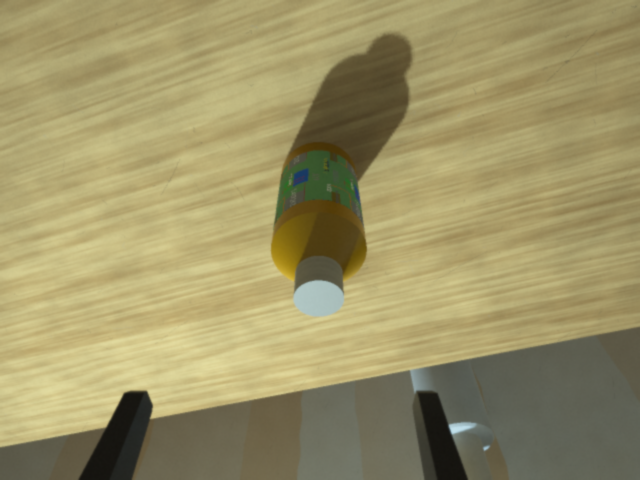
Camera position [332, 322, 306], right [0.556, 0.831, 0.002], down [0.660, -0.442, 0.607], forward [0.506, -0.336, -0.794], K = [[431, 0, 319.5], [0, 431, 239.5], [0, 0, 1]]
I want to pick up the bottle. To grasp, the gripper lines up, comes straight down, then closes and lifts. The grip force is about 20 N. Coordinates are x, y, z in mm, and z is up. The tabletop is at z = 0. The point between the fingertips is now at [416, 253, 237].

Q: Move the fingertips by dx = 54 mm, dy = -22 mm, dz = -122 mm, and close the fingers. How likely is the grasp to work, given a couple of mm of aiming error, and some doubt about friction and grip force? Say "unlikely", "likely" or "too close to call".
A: likely

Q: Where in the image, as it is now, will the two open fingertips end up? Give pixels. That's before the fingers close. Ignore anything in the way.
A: [257, 265] and [384, 265]

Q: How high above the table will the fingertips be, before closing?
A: 115 mm
